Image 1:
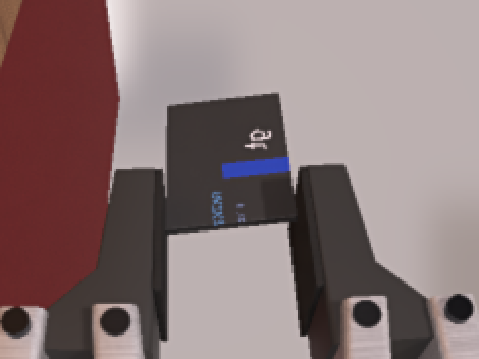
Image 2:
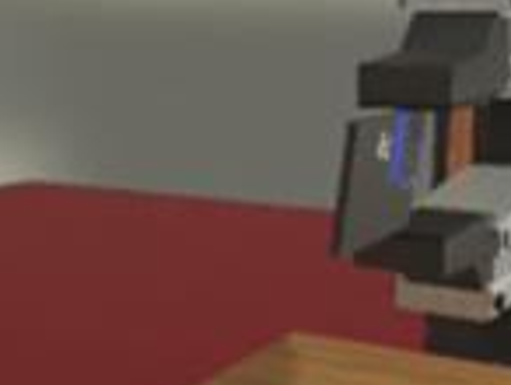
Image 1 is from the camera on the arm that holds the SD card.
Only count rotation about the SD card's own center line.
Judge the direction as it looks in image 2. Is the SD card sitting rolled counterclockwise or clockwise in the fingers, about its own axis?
clockwise
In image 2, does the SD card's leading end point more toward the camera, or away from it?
toward
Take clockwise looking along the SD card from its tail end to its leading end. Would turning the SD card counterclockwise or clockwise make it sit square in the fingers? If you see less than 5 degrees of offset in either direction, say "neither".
clockwise
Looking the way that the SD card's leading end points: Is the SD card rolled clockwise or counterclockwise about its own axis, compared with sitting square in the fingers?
counterclockwise
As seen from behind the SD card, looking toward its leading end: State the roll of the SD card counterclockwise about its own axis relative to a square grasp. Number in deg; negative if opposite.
+8
